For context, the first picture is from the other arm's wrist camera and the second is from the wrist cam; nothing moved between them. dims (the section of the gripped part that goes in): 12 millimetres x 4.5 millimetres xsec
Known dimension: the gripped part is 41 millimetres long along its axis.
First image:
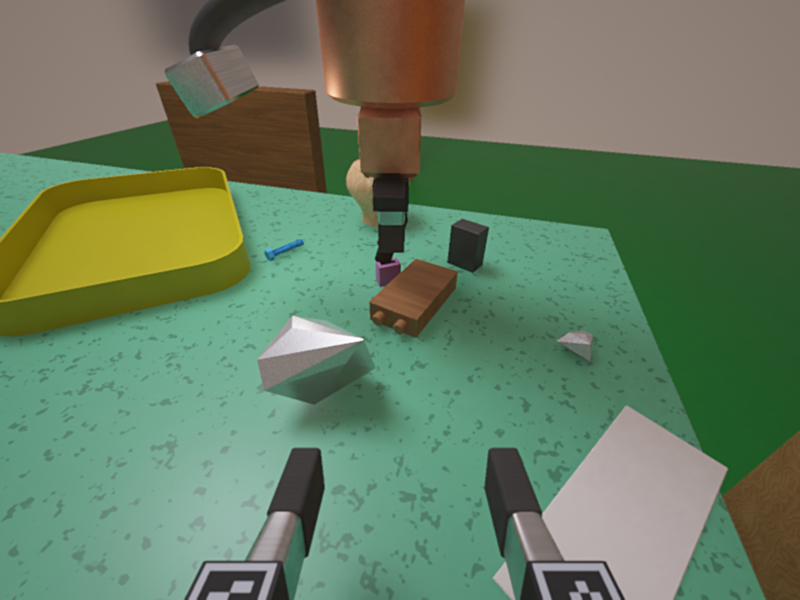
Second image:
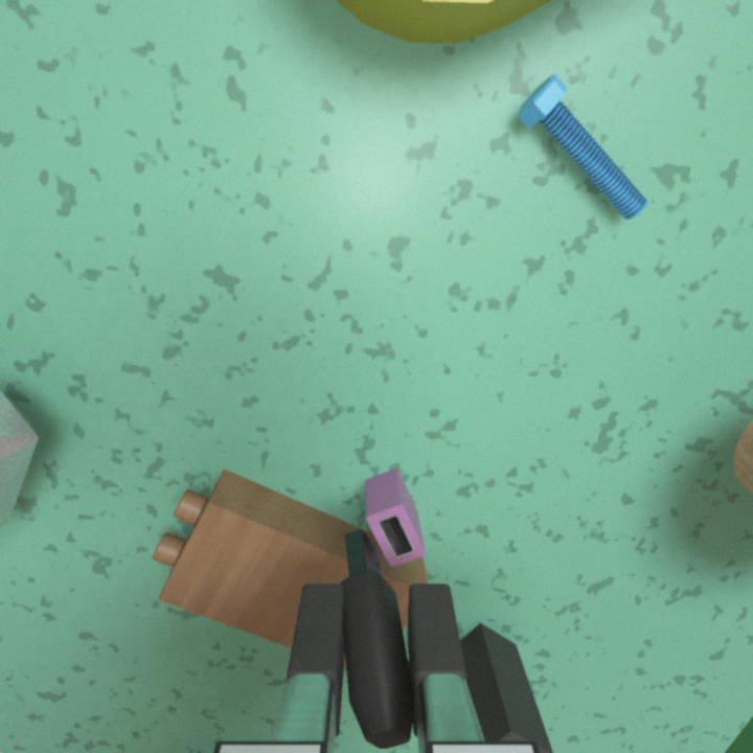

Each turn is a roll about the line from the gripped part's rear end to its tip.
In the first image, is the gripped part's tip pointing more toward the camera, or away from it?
Away

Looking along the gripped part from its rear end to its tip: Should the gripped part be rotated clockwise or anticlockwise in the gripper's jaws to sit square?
Clockwise
